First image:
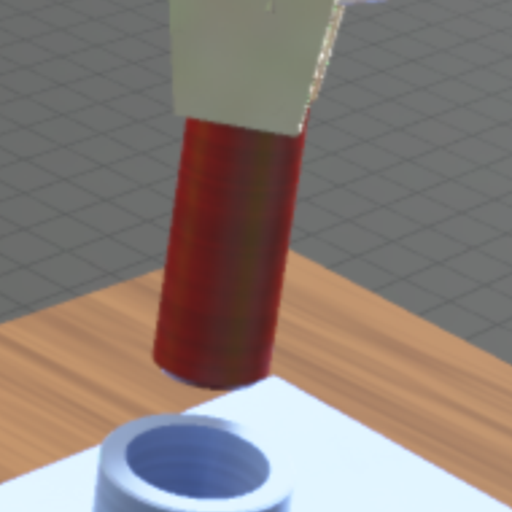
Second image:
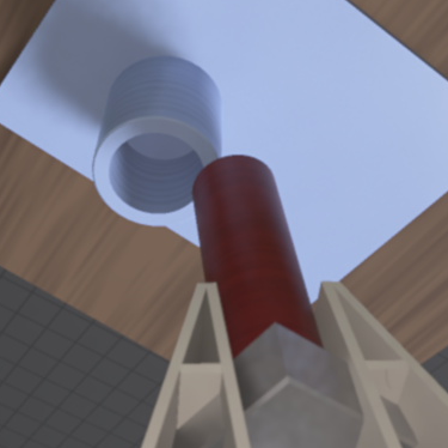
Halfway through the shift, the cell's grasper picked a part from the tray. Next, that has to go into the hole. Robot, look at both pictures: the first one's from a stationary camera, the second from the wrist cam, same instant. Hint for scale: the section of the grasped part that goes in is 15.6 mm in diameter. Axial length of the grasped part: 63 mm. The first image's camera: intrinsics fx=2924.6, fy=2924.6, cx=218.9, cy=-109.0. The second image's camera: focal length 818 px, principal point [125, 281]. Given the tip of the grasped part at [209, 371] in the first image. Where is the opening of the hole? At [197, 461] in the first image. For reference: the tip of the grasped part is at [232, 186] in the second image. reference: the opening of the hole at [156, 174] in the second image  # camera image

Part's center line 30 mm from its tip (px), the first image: [241, 153]
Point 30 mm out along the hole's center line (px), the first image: [226, 248]
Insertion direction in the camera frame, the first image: [-0.12, 0.94, 0.32]
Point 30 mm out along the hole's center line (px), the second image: [143, 274]
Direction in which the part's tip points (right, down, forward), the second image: [-0.02, -0.65, 0.76]
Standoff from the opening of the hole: 5.0 mm
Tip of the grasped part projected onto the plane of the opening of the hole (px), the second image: [232, 171]
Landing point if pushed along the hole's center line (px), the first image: [205, 405]
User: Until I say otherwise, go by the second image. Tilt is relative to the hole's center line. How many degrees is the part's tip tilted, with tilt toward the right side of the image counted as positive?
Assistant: -7.0°
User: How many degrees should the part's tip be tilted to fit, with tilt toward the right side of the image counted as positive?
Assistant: 7.0°
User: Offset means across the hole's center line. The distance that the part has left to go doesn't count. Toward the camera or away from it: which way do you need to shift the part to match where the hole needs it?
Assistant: Away
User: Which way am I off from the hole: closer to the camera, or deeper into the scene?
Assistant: Closer to the camera.
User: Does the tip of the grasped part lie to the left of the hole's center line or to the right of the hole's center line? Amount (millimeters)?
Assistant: Right, 14.7 mm
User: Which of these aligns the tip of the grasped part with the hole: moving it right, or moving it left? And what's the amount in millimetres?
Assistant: Left, 14.7 mm
